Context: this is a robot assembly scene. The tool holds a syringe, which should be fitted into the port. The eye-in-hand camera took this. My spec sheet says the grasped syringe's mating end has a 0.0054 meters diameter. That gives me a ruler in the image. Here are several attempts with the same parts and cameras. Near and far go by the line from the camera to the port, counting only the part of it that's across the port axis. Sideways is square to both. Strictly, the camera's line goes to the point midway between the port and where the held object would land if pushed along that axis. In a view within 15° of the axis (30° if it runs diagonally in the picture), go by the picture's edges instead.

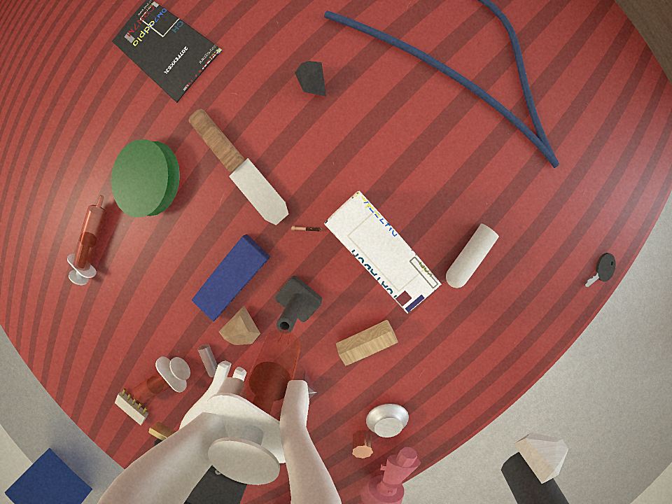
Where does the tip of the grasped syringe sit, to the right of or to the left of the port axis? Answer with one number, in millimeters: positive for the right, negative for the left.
3

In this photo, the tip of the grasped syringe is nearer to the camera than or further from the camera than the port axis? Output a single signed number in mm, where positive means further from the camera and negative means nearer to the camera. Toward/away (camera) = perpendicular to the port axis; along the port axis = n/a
-2

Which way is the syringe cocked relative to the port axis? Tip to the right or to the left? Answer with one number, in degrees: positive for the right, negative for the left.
-3
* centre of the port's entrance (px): [284, 326]
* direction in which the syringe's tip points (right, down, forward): [0.01, -0.22, 0.98]

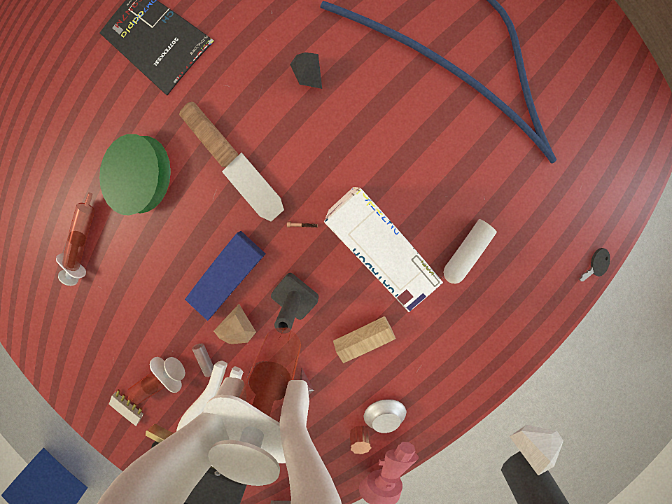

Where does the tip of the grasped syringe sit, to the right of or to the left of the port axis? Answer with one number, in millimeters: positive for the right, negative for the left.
3
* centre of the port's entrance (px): [282, 326]
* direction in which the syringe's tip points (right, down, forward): [0.01, -0.24, 0.97]
